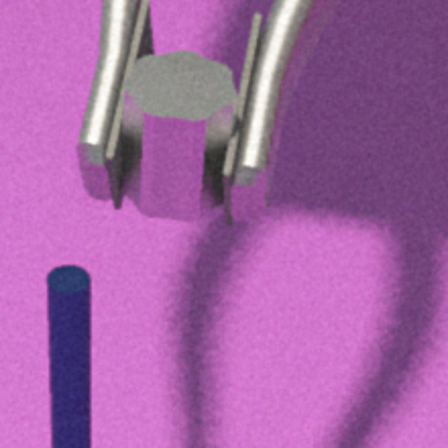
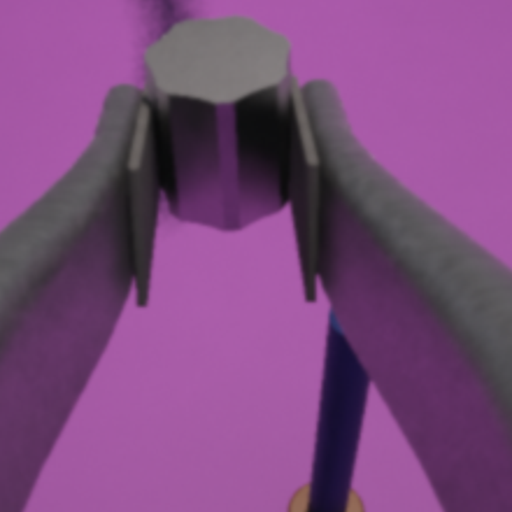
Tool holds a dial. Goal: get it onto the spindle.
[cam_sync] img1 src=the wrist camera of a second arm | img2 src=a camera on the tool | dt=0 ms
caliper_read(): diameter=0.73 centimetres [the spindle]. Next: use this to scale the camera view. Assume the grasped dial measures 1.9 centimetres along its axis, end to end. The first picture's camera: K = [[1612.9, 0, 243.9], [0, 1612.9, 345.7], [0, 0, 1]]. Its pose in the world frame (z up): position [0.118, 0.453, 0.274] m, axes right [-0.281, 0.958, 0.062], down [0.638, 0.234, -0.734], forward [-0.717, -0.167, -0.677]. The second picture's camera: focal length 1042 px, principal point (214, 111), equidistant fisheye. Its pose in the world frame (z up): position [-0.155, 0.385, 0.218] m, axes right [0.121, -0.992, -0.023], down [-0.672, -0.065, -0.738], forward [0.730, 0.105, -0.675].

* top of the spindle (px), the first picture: (68, 278)
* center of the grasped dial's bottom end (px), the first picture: (174, 187)
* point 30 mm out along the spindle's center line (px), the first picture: (66, 126)
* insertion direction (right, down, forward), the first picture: [-0.06, 0.73, 0.68]
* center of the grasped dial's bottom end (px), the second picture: (226, 185)
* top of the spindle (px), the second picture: (355, 315)
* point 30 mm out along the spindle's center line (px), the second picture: (374, 161)
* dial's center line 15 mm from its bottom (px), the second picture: (220, 87)
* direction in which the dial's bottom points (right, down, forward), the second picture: [0.05, 0.78, 0.63]
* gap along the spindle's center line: 23.7 mm
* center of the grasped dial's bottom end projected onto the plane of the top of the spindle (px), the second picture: (228, 303)
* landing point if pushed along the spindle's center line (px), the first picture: (169, 305)
